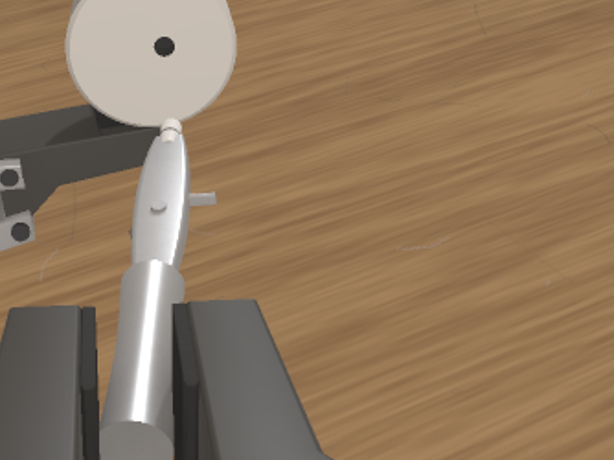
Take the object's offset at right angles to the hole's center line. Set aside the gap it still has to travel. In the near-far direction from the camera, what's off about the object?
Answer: It's too far from the camera.

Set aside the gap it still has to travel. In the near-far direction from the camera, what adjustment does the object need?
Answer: Move it nearer the camera.

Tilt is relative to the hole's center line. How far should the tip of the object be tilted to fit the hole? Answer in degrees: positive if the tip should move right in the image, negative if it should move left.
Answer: -6°

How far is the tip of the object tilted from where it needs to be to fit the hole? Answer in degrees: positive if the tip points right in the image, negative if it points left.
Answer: +6°

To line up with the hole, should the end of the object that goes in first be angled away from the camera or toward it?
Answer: away

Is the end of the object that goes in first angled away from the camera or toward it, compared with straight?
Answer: toward

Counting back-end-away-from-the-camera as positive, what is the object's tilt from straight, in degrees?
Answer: 4 degrees
